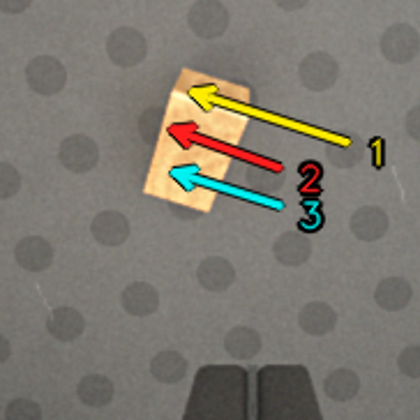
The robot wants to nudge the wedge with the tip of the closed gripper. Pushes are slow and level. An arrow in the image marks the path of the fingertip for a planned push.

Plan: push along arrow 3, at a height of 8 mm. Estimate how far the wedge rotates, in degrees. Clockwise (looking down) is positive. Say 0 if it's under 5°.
47
